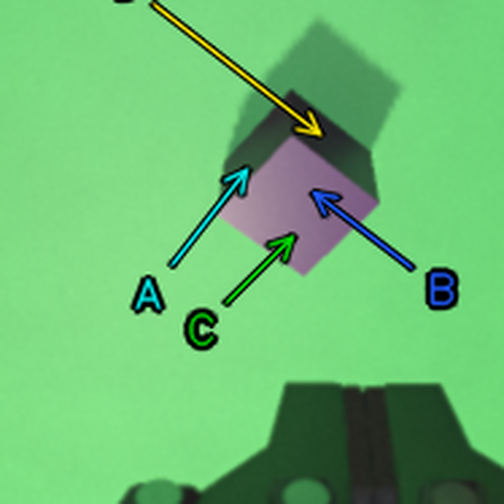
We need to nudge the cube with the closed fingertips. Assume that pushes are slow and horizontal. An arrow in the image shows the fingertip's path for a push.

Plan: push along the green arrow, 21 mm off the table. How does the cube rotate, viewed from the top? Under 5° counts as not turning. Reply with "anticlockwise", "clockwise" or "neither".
anticlockwise
